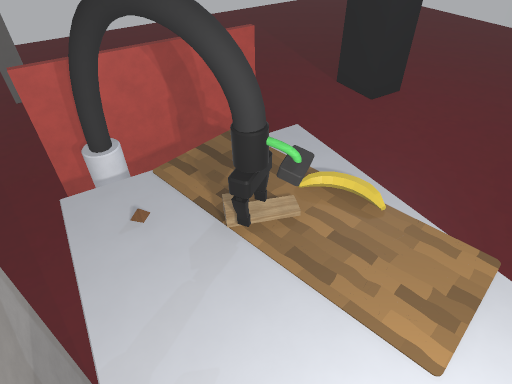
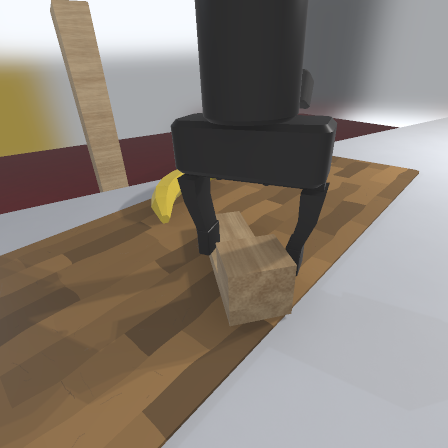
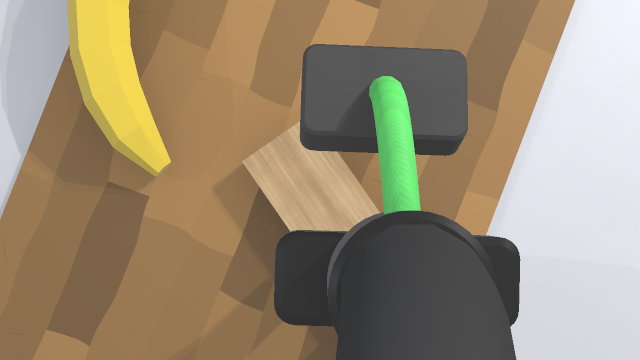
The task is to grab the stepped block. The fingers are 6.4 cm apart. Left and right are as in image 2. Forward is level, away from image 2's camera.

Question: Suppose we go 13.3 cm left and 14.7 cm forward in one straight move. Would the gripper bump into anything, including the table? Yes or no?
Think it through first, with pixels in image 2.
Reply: Path of the gripper's tip: [249, 256] to [140, 194]
Height above the table: 1.7 cm to 1.7 cm
After 0.7 cm, a finger hits the stepped block at [276, 268].
Answer: Yes
